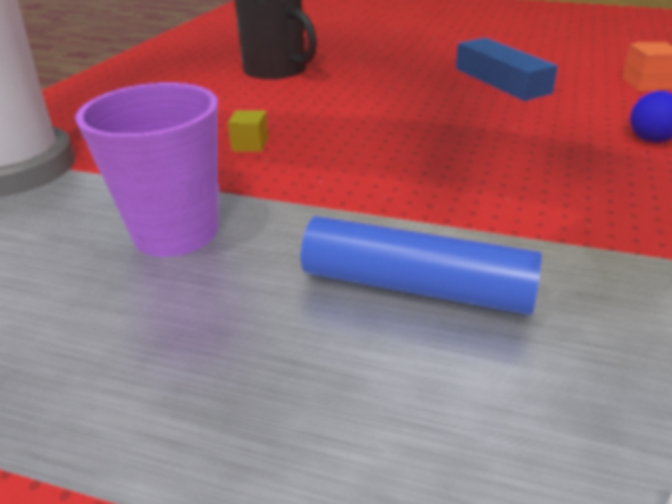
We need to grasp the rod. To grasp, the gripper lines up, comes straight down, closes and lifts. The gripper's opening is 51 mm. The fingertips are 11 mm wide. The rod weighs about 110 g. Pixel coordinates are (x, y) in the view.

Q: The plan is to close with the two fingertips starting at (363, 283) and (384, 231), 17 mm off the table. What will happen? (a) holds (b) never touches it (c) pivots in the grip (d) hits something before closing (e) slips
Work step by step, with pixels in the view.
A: Way in: clear.
The fingers overlap it by 18 mm from their tips.
Width at the pads: 34 mm
Once gripped, the pads press on it head-on.
Weight: about 110 g
Center of mass: (418, 263), 26 mm horizontally from the middle of where it's gripped
The pads can hold that.
Answer: a
